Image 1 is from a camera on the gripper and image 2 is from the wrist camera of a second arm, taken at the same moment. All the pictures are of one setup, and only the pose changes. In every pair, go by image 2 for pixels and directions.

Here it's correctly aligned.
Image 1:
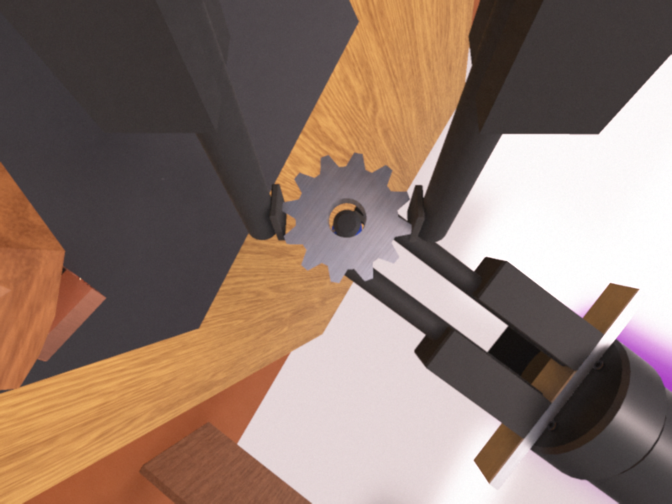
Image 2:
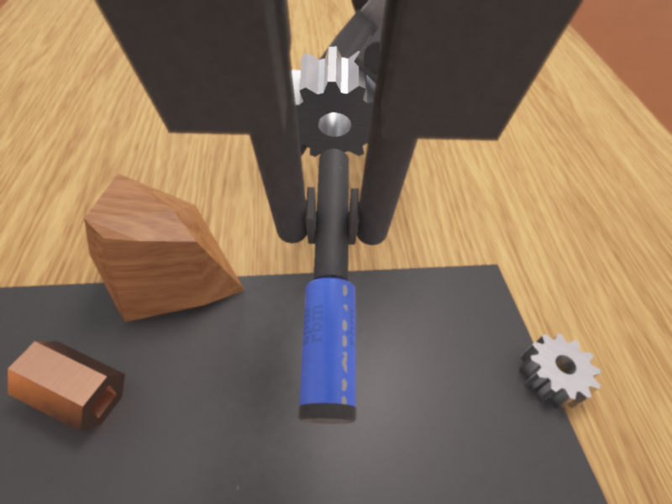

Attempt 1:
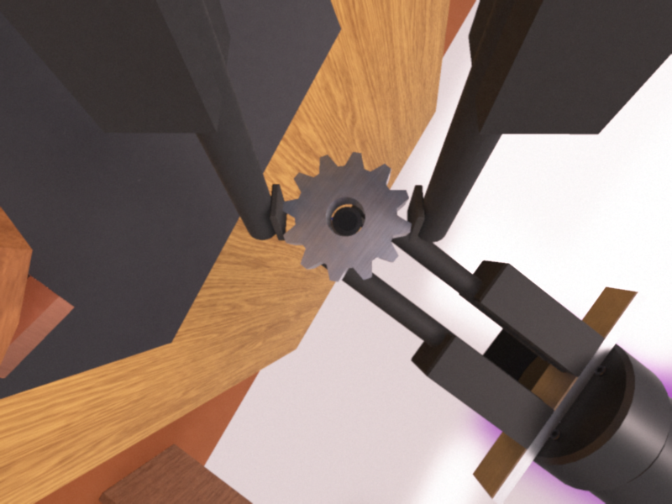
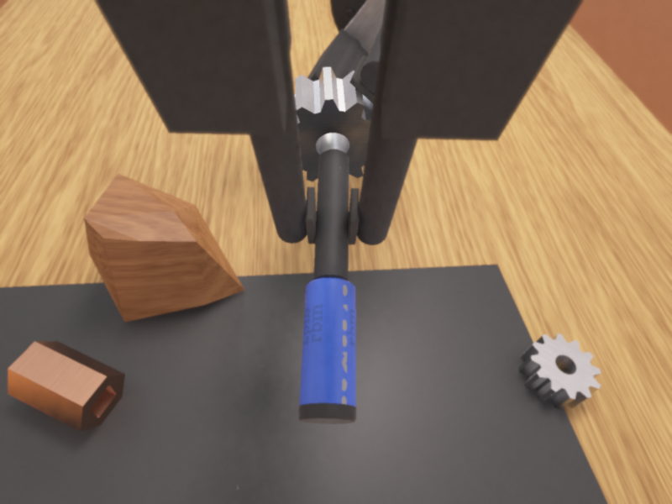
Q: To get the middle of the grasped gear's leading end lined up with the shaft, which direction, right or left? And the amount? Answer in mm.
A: 0.6 mm right
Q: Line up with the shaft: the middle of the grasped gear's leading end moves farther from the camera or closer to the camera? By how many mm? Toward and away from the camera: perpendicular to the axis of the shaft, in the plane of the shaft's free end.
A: 0.4 mm farther
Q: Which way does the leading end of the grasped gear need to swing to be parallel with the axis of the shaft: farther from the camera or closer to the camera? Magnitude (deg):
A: 6 degrees farther
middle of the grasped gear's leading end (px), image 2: [332, 146]
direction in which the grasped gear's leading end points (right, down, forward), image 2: [0.05, 0.84, -0.54]

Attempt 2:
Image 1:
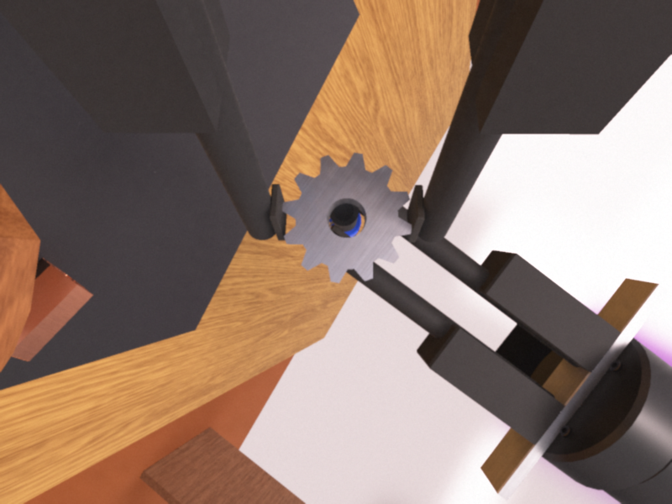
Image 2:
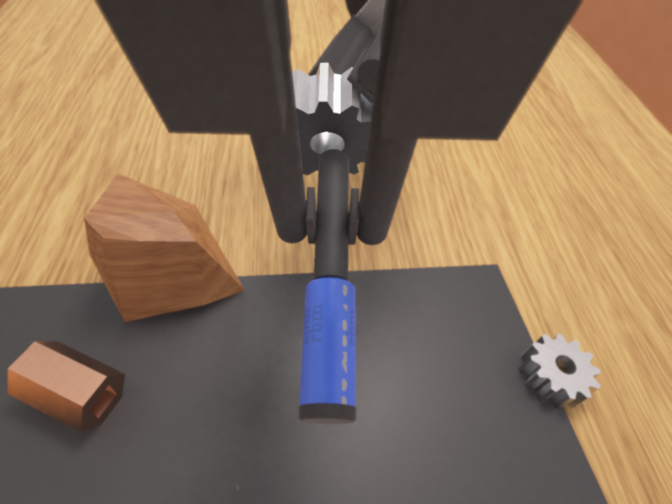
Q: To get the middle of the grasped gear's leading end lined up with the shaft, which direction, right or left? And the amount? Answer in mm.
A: 2.5 mm right
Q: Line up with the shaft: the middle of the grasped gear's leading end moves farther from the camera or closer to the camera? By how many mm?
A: 3.1 mm farther
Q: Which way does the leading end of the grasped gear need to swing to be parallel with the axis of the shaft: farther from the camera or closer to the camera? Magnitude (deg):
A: 1 degree closer
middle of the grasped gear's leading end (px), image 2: [327, 144]
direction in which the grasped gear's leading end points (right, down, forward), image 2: [-0.02, 0.90, -0.44]

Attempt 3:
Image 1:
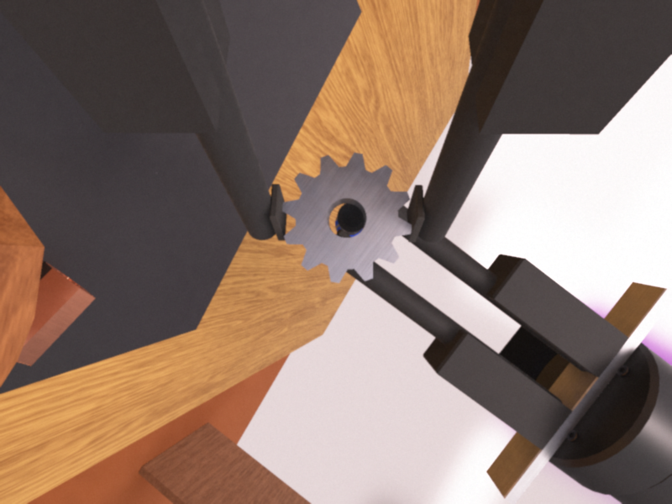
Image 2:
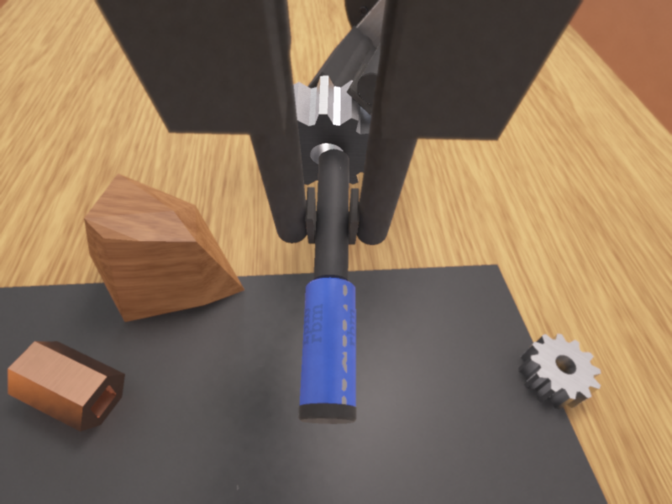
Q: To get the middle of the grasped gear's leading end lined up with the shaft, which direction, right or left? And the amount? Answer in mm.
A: 2.4 mm right
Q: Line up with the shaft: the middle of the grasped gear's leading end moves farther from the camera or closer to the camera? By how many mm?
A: 0.7 mm closer
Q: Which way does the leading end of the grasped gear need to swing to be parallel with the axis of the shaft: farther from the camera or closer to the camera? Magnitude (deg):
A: 0 degrees
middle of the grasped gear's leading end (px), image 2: [327, 155]
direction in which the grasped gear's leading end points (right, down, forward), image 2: [-0.02, 0.89, -0.45]

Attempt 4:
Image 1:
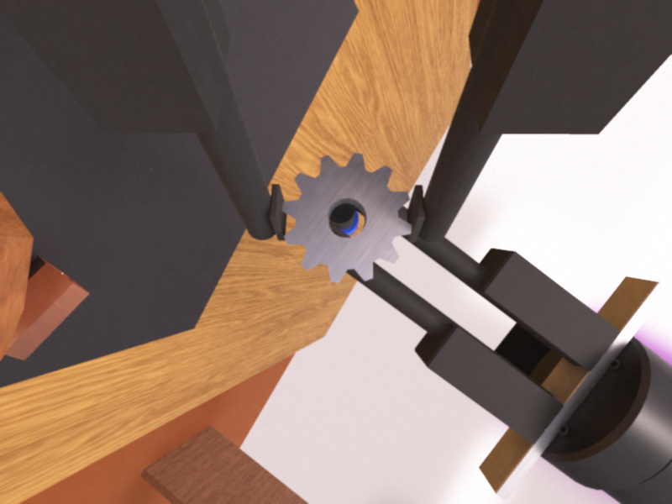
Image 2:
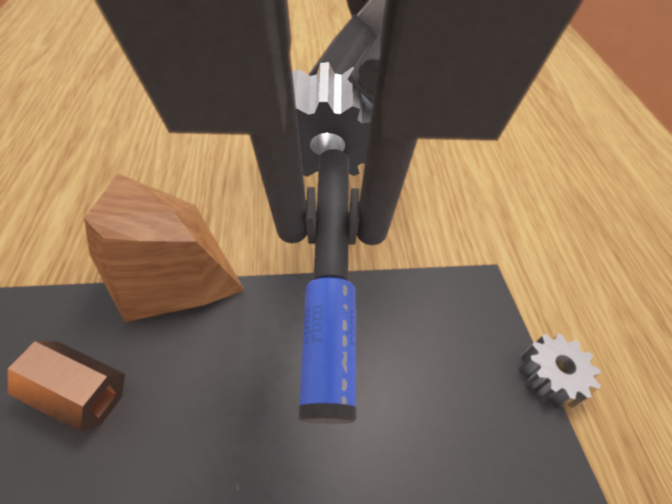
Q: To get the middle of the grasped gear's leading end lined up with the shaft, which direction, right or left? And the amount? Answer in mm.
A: 2.4 mm right
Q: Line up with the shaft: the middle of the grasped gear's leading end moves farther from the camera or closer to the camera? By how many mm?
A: 4.7 mm farther
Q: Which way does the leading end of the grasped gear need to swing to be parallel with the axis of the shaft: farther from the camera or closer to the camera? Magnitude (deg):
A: 1 degree closer
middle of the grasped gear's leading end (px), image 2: [327, 145]
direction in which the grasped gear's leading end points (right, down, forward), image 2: [-0.02, 0.90, -0.44]

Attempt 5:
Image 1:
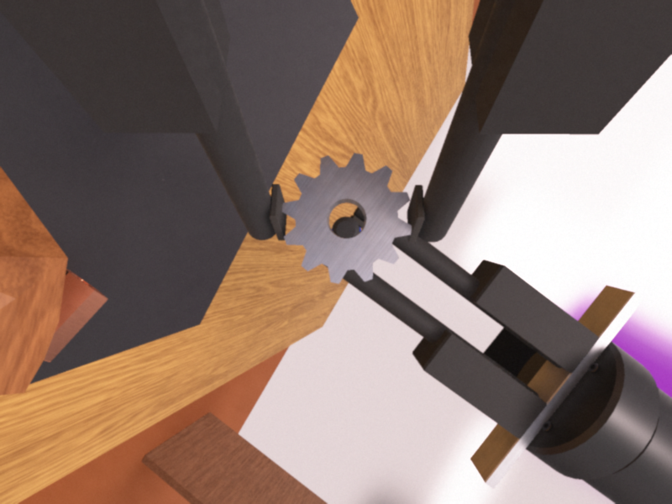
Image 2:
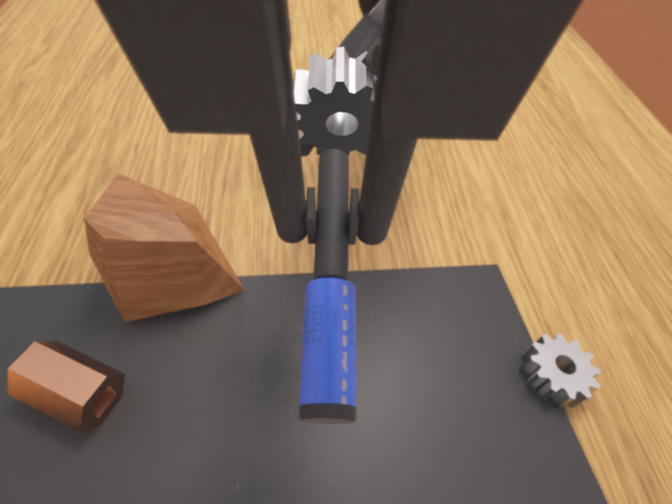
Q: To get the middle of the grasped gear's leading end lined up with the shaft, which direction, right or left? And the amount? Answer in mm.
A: 2.7 mm left
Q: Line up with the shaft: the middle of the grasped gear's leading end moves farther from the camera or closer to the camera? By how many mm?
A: 1.6 mm closer
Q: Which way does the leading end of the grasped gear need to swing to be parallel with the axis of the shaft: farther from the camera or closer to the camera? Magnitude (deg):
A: 0 degrees
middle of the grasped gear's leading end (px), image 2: [341, 124]
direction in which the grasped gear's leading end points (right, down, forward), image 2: [-0.02, 0.89, -0.45]
